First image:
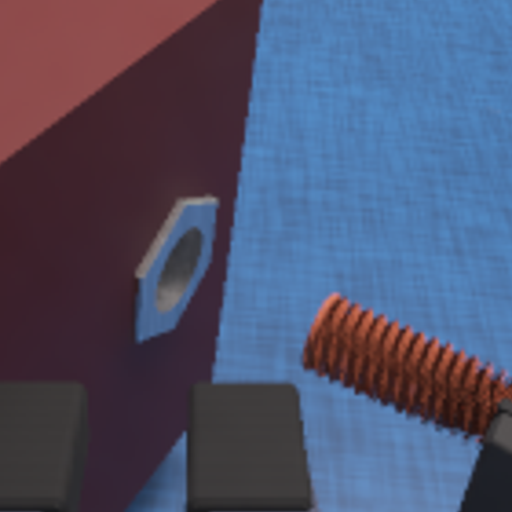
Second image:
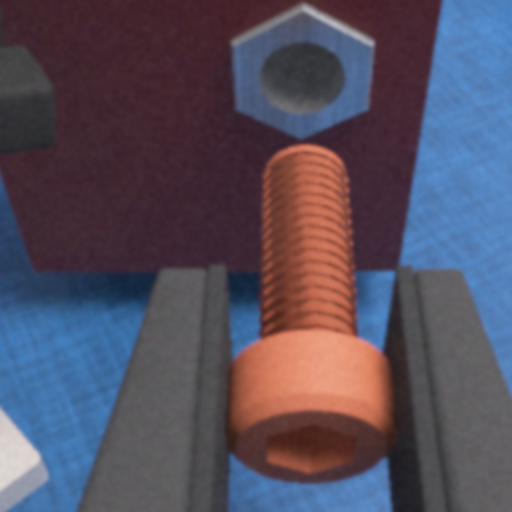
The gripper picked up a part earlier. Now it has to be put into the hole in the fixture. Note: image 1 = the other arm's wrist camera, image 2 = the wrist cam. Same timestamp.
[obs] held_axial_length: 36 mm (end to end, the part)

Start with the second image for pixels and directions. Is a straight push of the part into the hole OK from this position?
Yes. It's lined up and straight, so guide it straight in.
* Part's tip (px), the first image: (318, 330)
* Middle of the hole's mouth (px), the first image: (179, 269)
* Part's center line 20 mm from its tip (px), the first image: (482, 404)
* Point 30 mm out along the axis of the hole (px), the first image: (406, 372)
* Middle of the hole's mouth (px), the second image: (302, 79)
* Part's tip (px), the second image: (304, 175)
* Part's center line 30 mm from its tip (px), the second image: (309, 395)
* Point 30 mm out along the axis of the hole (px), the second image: (306, 247)
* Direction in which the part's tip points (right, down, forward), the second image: [0.00, -0.76, 0.65]
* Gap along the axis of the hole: 19.0 mm
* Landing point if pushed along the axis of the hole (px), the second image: (302, 77)
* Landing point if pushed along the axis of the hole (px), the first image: (179, 268)
